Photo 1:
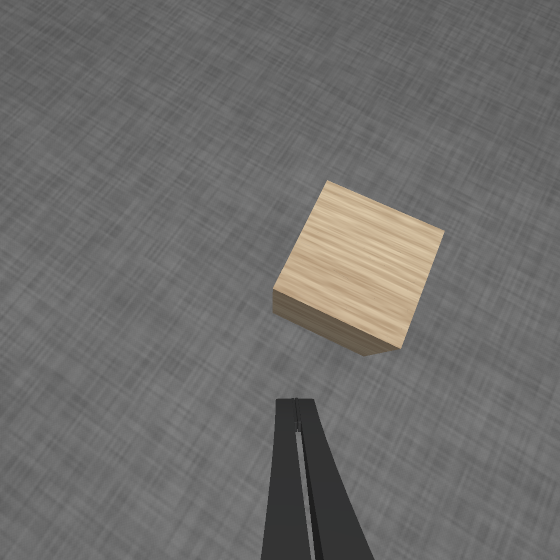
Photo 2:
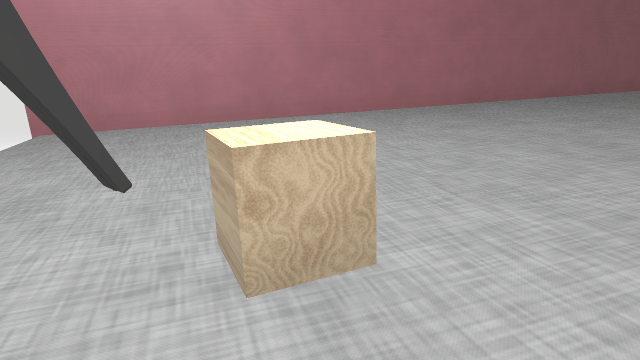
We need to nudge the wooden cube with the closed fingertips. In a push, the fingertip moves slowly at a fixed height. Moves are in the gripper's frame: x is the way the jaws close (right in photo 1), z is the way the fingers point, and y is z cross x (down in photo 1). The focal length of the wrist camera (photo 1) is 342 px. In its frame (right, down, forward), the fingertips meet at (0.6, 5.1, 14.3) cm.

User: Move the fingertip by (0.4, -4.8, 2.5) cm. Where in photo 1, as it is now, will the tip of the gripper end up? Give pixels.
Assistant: (302, 278)

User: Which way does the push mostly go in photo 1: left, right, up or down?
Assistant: up

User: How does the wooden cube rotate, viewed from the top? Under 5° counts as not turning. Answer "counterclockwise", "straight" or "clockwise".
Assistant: clockwise

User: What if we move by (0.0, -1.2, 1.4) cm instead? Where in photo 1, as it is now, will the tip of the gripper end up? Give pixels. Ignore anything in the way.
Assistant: (293, 360)

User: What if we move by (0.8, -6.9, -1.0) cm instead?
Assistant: (323, 237)

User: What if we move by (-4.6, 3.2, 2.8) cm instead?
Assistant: (199, 429)

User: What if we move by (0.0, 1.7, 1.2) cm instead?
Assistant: (292, 421)

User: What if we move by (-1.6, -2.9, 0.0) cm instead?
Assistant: (255, 335)

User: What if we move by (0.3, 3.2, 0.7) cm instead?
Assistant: (298, 456)
